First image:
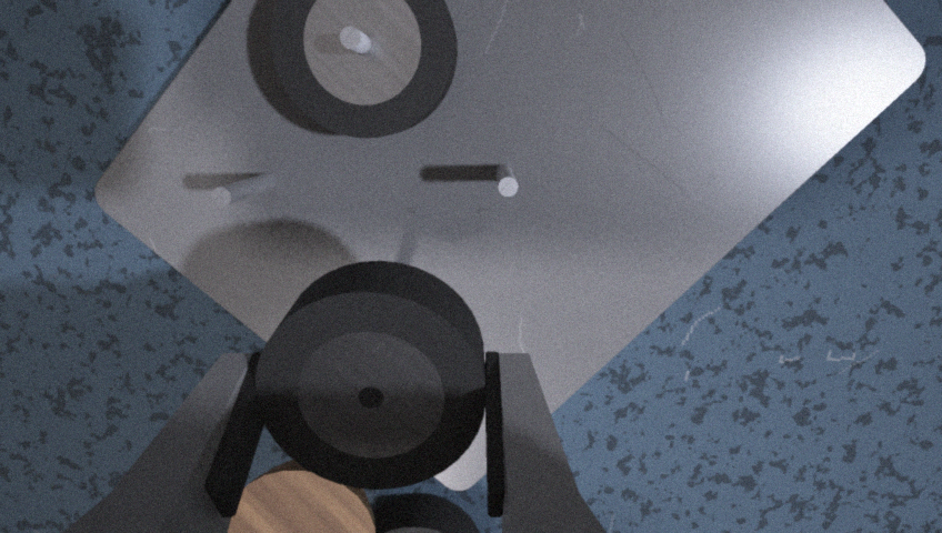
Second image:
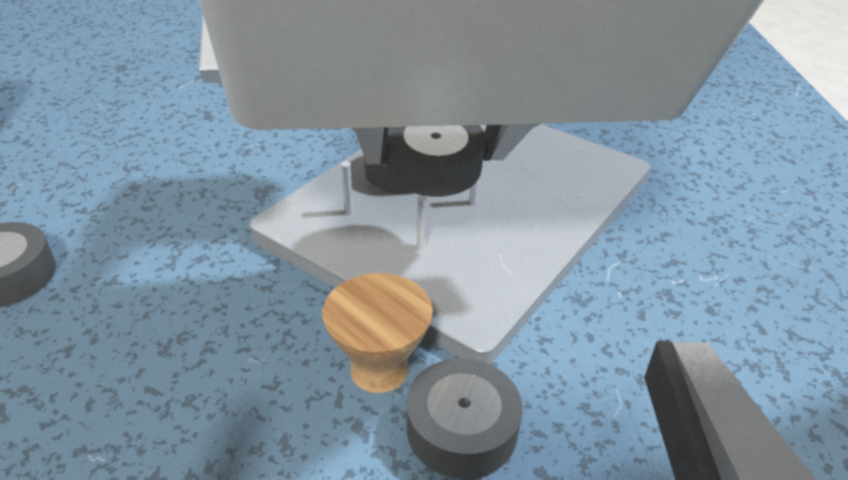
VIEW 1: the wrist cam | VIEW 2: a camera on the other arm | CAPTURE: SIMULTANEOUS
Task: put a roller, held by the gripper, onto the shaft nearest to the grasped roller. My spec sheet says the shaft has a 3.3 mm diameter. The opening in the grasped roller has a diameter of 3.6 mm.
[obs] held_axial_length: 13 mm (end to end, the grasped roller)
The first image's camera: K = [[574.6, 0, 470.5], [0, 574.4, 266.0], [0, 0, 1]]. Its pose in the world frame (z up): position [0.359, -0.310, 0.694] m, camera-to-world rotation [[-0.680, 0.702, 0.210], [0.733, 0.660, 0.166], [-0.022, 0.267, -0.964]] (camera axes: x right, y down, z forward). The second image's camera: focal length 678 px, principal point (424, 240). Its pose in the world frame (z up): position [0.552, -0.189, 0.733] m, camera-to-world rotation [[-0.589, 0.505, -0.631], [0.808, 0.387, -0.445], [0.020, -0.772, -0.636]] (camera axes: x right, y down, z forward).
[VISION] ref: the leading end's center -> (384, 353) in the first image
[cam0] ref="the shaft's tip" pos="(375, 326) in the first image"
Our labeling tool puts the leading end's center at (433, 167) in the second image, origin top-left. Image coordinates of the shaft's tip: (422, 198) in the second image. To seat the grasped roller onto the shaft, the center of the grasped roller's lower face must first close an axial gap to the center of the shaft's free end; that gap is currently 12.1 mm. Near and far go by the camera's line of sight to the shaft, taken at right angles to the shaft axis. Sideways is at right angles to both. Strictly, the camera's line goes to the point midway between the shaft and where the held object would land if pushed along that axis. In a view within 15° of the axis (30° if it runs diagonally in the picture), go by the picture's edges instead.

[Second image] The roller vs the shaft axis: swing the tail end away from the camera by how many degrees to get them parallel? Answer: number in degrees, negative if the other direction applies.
5
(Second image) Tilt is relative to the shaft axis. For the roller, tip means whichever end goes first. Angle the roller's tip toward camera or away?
toward
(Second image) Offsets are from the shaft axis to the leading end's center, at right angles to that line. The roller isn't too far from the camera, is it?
Yes, it is.
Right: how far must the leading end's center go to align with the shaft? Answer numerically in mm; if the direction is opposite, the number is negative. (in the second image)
-3.5
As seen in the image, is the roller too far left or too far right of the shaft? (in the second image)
Too far right
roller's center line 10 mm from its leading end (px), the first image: (374, 387)
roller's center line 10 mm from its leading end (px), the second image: (435, 142)
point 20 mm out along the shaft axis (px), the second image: (423, 147)
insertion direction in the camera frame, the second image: [-0.02, 0.77, 0.64]
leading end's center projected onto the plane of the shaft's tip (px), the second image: (432, 196)
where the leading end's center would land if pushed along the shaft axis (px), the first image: (395, 325)
